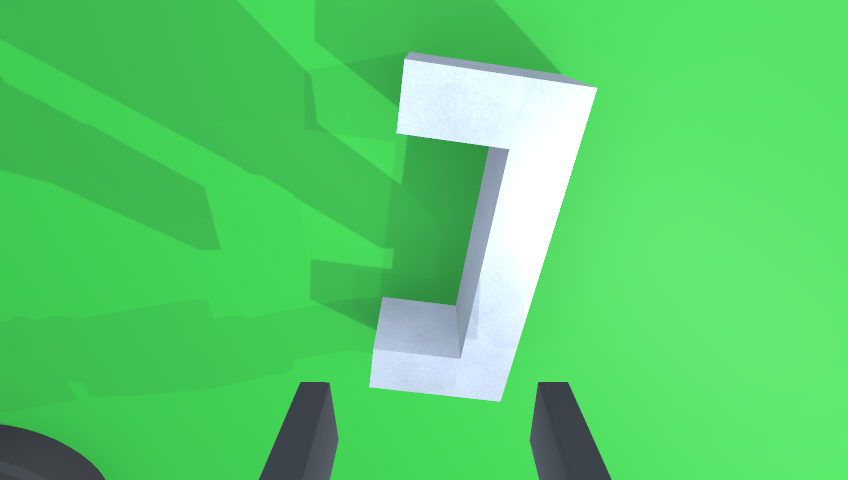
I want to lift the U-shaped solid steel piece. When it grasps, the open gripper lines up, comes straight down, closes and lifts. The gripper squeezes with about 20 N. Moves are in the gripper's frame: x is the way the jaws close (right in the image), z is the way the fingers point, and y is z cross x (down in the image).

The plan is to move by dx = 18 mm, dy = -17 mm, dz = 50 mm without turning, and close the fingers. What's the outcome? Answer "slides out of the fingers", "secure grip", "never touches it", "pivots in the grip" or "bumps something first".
secure grip

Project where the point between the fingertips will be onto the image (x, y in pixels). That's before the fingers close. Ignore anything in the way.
(479, 271)
